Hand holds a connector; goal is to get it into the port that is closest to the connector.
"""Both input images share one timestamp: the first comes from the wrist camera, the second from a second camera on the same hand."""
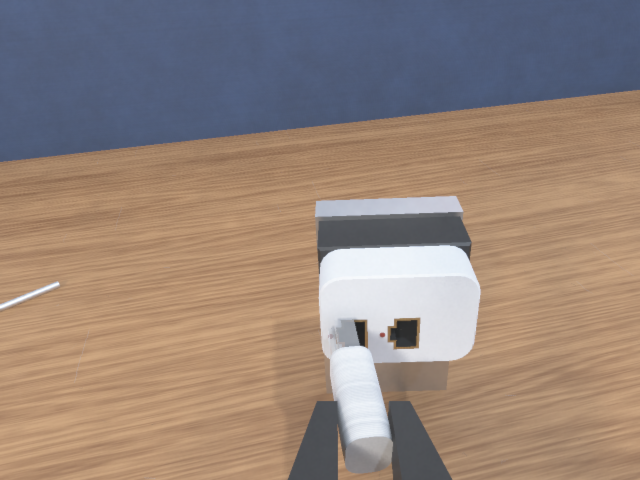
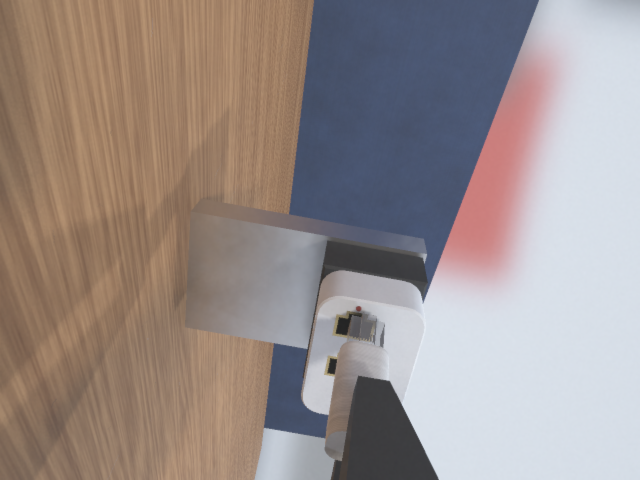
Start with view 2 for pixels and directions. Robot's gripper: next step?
Swing the connector's rear end 3° to the right and 7° toward the viewer, pivoting on its tip. Twist it 2° anticlockwise, as seen from its rear end. Shift the connector 4 mm to the left and 3 mm away from the viewer. Then slide it straight in.
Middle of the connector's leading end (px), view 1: (343, 332)
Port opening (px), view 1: (354, 335)
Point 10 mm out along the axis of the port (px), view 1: (355, 354)
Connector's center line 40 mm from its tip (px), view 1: (363, 427)
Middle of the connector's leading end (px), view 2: (366, 325)
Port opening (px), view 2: (354, 328)
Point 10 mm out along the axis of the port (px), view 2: (353, 345)
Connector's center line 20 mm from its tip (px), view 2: (362, 368)
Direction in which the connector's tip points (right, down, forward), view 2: [0.12, -0.53, 0.84]
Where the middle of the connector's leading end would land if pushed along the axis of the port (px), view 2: (366, 321)
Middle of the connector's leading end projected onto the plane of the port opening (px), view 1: (343, 327)
